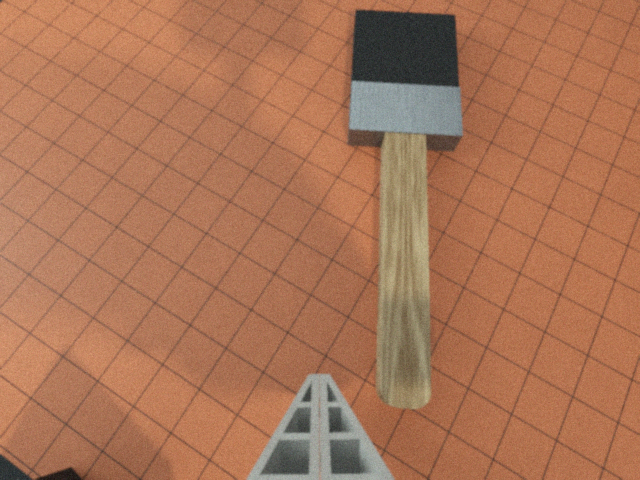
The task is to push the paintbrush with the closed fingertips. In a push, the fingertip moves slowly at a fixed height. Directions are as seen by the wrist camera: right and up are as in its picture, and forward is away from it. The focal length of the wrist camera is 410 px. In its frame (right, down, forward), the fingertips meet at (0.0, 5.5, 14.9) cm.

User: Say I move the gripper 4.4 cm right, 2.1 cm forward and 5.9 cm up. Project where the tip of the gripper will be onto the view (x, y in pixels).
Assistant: (426, 230)

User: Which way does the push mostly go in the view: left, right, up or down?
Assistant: up

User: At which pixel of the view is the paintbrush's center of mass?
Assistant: (402, 141)

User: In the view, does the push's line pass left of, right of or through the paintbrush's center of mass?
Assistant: Right of it

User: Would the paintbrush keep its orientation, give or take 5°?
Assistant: No.
